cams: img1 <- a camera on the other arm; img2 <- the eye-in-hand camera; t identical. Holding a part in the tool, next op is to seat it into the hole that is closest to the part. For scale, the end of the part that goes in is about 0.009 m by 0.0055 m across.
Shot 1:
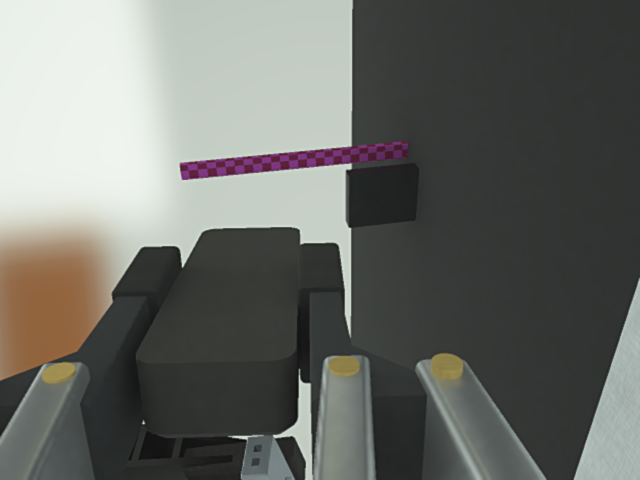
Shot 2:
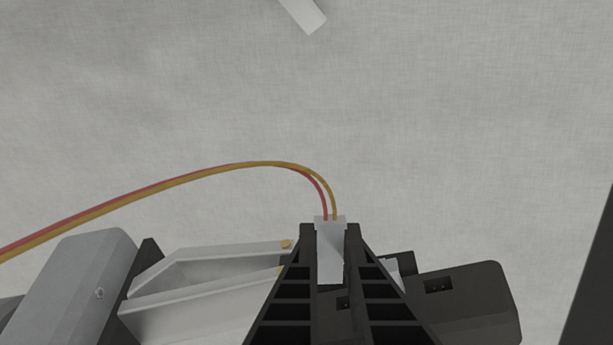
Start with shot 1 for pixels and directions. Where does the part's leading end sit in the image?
[256, 454]

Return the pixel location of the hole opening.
[255, 386]

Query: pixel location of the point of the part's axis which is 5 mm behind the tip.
[263, 468]

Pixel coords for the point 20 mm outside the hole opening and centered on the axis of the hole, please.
[260, 470]

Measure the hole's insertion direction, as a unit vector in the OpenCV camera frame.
[-0.02, -0.95, -0.32]

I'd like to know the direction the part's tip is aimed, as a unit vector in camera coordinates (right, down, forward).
[-0.23, -0.76, -0.60]

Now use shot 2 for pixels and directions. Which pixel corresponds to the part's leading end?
[328, 279]

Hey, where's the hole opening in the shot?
[348, 301]

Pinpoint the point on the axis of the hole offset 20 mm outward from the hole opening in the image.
[331, 266]

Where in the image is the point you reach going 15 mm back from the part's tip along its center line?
[329, 243]

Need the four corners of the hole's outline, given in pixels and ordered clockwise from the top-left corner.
[336, 297], [360, 292], [361, 306], [336, 311]

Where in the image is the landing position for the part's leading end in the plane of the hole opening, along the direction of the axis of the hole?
[340, 303]

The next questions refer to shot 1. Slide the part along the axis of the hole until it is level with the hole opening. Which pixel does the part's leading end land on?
[253, 395]

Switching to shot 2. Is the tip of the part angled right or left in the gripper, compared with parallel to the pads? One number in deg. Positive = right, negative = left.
0.0

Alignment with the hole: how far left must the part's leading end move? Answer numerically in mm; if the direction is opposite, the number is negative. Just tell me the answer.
-3

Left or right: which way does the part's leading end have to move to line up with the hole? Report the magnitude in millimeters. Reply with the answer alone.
3 mm right

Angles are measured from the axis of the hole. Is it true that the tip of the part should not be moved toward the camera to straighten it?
Yes

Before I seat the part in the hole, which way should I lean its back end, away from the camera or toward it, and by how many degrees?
Toward the camera, by 6.2 degrees.

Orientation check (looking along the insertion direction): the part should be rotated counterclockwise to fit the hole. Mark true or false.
False

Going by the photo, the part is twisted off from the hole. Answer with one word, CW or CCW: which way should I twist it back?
CW

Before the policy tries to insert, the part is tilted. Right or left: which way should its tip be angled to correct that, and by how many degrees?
Right, 22.4 degrees

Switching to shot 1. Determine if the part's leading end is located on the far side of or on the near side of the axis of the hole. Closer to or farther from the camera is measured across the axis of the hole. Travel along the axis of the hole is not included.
Near side

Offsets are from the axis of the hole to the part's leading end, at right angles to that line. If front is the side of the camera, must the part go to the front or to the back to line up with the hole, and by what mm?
To the back, 3 mm.

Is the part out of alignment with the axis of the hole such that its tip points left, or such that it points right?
Left

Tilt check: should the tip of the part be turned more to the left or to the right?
right
